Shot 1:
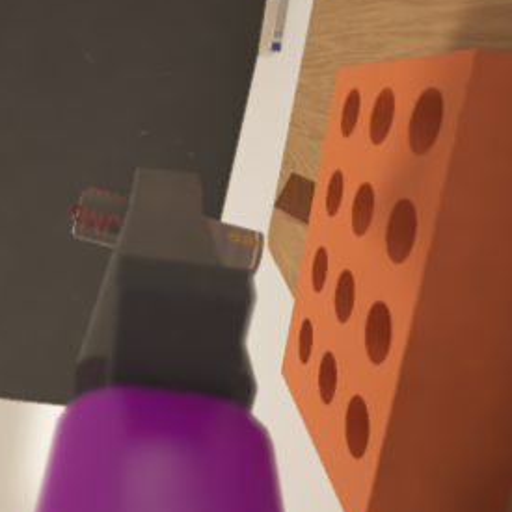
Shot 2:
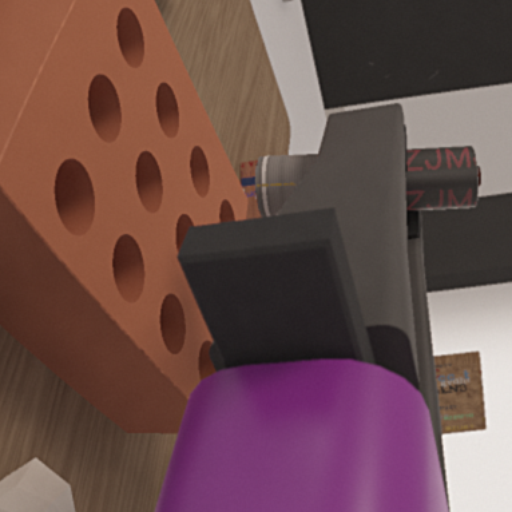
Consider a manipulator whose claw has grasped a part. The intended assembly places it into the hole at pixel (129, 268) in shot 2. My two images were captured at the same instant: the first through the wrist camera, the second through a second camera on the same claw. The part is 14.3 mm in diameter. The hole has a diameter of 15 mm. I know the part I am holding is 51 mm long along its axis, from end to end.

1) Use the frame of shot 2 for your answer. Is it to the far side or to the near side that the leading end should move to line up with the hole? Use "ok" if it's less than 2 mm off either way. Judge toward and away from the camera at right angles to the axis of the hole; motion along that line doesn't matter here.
Near side
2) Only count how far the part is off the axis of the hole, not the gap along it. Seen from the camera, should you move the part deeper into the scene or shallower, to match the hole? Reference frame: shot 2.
Shallower
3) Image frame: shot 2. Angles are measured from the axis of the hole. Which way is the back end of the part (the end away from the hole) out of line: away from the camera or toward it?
Away from the camera
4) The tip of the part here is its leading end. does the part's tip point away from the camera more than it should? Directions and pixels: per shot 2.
no
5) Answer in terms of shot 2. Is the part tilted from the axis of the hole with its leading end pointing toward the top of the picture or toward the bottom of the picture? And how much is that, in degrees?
4° up
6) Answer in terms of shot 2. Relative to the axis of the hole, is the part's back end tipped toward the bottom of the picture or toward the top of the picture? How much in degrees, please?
4° down
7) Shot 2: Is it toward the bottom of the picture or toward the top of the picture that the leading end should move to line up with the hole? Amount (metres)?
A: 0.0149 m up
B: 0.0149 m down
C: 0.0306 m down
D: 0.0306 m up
B
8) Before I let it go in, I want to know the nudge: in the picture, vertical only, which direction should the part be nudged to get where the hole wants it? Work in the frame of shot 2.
Down
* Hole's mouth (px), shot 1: (377, 332)
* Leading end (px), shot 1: (256, 257)
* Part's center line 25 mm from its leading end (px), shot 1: (167, 234)
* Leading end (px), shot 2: (260, 186)
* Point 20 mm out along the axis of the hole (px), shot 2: (214, 260)
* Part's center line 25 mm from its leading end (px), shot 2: (367, 181)
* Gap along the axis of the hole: 0.0253 m
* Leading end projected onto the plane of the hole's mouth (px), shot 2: (162, 199)
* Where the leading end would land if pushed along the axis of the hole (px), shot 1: (348, 269)
